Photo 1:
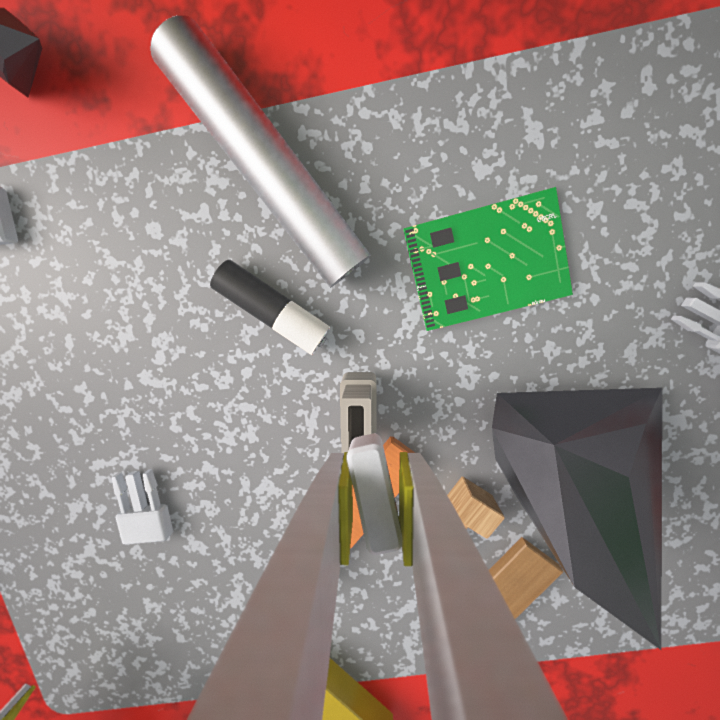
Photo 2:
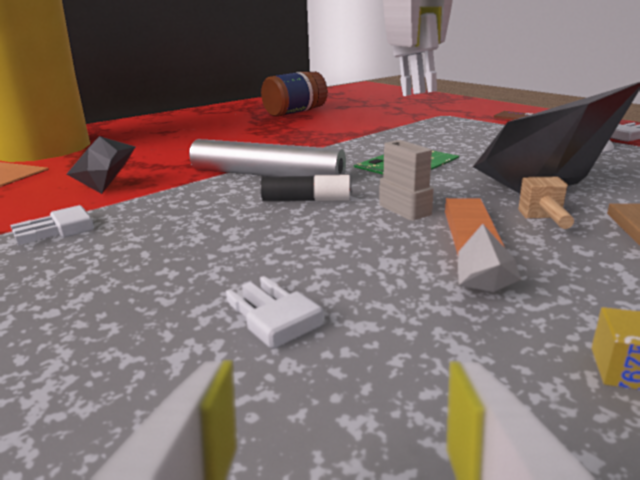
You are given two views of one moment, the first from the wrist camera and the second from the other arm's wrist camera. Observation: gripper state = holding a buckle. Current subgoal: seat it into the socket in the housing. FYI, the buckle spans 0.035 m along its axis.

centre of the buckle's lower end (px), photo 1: (374, 462)
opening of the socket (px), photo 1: (356, 431)
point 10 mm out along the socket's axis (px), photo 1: (354, 442)
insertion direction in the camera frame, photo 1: [0.04, -0.19, 0.98]
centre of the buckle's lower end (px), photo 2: (419, 93)
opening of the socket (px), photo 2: (407, 146)
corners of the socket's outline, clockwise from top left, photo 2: (390, 143), (399, 141), (425, 149), (416, 151)
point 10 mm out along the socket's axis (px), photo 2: (408, 126)
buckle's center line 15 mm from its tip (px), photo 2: (416, 61)
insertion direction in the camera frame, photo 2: [0.03, 0.90, 0.43]
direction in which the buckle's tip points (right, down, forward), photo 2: [0.15, 0.96, 0.25]
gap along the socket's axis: 25 mm
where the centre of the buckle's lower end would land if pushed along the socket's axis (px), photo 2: (417, 144)
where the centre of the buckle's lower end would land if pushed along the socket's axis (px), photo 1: (374, 430)
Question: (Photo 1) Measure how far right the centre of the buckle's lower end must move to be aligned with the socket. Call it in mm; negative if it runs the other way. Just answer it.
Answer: -7
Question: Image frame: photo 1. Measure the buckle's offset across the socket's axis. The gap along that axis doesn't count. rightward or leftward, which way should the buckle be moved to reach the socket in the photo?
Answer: leftward
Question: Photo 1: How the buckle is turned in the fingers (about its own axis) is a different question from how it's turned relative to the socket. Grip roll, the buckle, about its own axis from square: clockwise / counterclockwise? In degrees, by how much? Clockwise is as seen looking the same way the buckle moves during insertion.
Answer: 12° counterclockwise
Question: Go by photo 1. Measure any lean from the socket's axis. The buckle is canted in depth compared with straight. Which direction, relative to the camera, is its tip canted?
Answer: Away from the camera
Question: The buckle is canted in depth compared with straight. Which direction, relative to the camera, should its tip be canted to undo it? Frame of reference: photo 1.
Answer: Toward the camera
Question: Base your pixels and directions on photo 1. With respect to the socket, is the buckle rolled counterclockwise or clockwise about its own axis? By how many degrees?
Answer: 12° counterclockwise
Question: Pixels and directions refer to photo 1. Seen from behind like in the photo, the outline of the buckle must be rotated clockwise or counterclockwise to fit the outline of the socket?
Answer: clockwise
